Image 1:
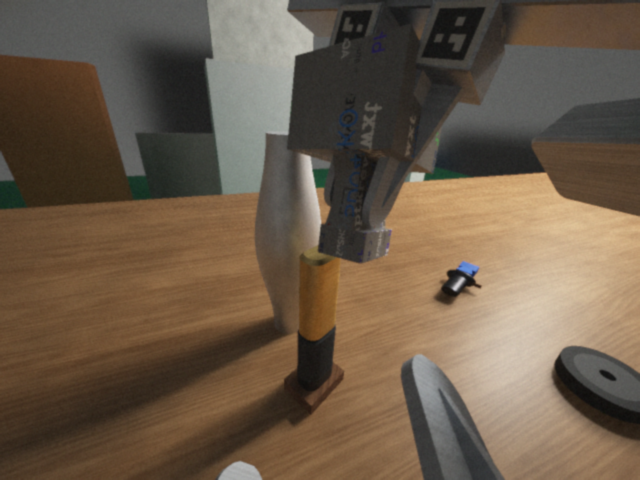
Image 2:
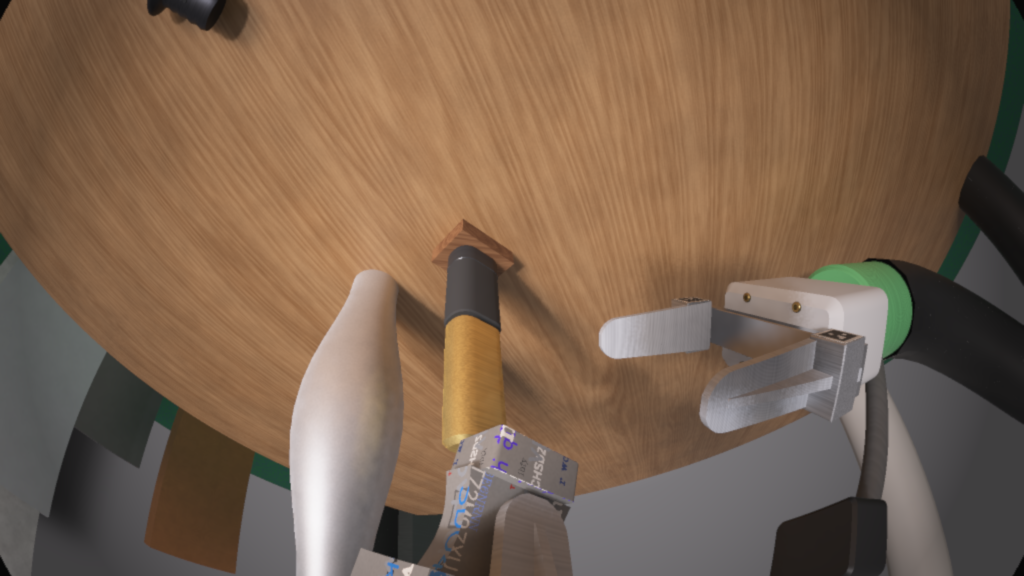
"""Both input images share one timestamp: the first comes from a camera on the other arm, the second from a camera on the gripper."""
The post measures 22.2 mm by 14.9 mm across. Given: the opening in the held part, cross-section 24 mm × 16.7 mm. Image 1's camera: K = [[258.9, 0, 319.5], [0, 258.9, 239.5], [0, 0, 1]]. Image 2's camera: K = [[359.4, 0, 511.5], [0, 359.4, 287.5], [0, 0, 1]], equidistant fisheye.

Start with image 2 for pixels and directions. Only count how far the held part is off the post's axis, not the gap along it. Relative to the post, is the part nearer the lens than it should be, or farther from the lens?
Nearer
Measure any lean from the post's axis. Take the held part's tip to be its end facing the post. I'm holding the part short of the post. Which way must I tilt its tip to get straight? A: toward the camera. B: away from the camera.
A
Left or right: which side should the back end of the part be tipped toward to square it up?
Right
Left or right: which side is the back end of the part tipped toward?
Left
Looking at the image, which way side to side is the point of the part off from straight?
Right
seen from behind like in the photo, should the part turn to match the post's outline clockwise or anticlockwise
clockwise
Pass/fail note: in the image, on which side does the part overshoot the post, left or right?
Right
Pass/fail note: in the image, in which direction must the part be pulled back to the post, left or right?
Left
